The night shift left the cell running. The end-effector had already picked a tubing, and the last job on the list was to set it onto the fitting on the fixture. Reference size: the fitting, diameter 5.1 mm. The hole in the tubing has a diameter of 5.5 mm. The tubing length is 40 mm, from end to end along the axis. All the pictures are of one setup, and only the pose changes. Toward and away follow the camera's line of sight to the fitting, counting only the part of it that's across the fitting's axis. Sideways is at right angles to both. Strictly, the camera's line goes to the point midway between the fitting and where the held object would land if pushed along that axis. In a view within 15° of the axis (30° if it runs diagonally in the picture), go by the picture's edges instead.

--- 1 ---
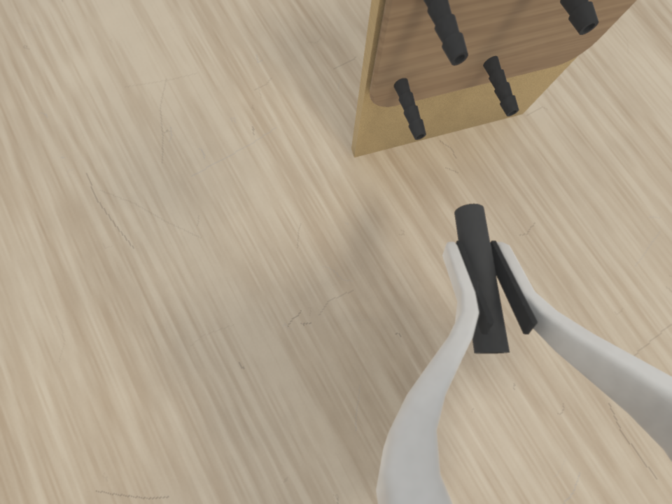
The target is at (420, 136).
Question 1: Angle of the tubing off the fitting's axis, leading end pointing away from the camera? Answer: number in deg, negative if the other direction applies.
16
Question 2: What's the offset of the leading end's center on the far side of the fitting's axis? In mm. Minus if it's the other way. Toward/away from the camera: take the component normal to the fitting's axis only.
-8
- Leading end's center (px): (468, 209)
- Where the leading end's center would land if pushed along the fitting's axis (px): (433, 118)
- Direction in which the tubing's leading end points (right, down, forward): [0.00, -0.94, 0.35]
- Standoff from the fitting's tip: 31 mm

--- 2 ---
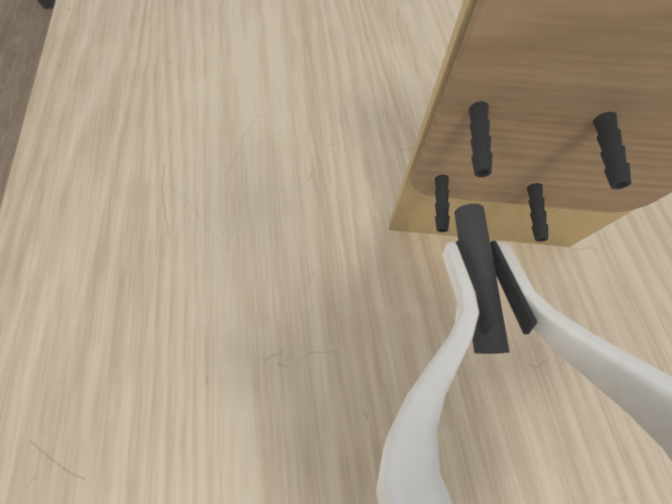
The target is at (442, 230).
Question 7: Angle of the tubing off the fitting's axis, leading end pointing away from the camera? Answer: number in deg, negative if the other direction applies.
-3
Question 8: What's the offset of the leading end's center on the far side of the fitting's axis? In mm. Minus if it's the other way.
-17
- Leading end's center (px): (468, 209)
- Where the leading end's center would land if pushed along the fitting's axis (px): (468, 203)
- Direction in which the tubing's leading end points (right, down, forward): [0.00, -0.94, 0.35]
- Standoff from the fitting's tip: 2 mm

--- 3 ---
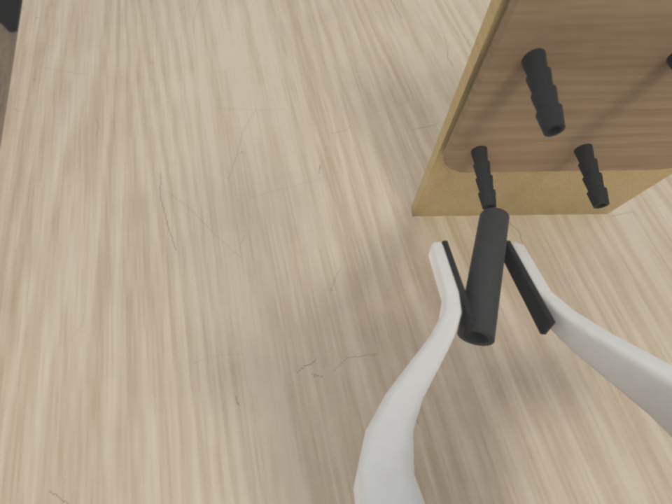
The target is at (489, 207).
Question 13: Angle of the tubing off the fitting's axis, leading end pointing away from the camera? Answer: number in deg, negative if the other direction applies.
23
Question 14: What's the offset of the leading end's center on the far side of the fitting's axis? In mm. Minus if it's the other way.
-2
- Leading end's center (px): (494, 216)
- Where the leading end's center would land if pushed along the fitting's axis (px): (491, 204)
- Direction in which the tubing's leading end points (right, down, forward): [0.37, -0.76, 0.54]
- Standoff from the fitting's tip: 4 mm

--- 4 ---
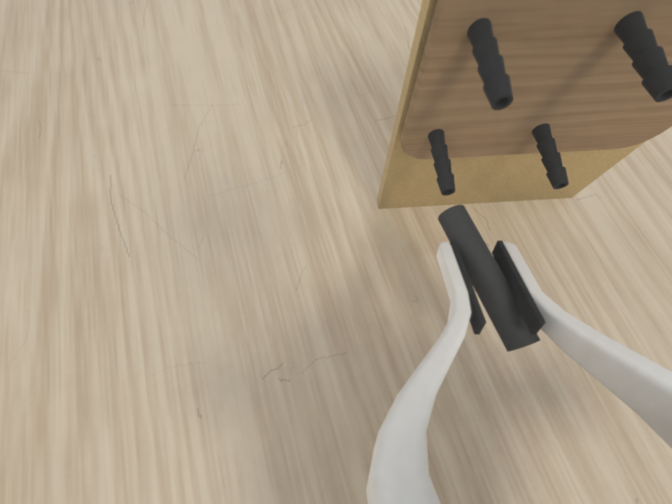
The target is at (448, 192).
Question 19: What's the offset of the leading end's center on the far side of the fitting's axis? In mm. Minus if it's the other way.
1
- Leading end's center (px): (450, 212)
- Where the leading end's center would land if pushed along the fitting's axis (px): (446, 194)
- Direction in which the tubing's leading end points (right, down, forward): [-0.33, -0.88, 0.35]
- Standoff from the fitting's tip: 6 mm

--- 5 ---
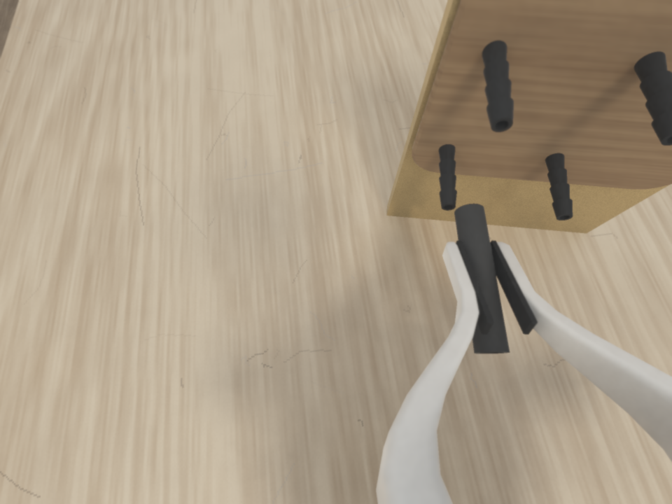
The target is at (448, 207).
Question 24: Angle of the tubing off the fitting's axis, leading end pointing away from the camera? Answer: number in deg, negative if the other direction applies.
-2
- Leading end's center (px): (468, 209)
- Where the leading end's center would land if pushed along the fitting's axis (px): (468, 206)
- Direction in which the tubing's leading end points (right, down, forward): [0.00, -0.94, 0.35]
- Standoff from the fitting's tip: 1 mm

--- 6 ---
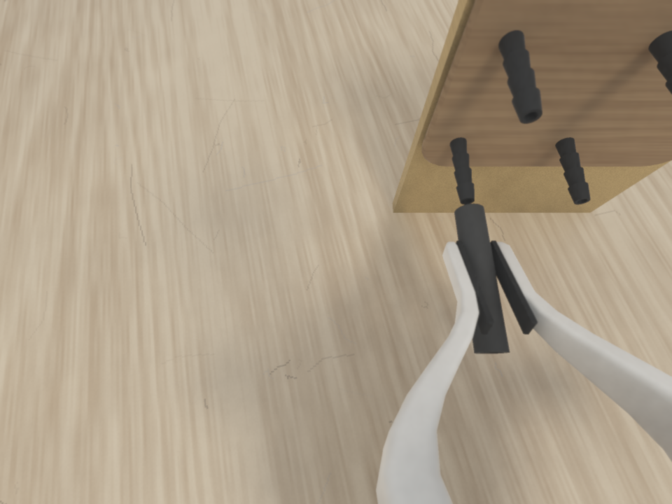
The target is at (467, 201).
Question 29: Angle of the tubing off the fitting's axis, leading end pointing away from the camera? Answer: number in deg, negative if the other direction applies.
0
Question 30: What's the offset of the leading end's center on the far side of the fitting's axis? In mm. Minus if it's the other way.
0
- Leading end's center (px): (468, 209)
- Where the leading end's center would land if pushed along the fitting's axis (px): (467, 201)
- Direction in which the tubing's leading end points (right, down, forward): [0.00, -0.94, 0.35]
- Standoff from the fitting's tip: 3 mm

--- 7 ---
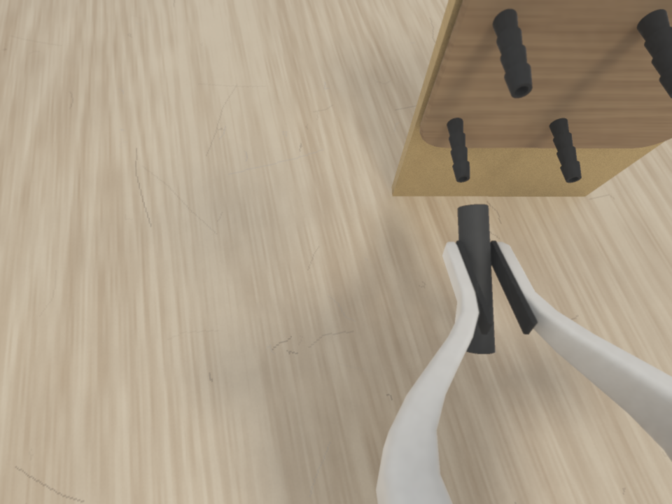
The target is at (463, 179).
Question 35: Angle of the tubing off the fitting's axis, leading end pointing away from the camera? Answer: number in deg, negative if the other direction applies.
-17
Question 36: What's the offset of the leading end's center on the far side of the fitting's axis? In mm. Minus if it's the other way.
-4
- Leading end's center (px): (472, 206)
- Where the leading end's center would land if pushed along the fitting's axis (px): (467, 170)
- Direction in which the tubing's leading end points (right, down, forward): [-0.03, -1.00, 0.04]
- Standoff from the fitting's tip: 12 mm

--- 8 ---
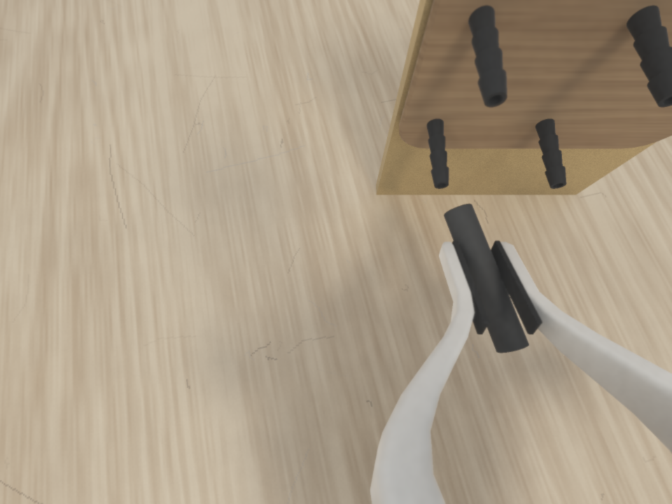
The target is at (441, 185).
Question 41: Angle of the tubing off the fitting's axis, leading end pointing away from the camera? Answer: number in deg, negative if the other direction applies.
-11
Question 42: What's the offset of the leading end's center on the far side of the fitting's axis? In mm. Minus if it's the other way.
2
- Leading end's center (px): (457, 209)
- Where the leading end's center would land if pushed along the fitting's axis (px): (454, 187)
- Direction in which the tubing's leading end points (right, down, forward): [-0.29, -0.94, 0.19]
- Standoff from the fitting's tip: 7 mm
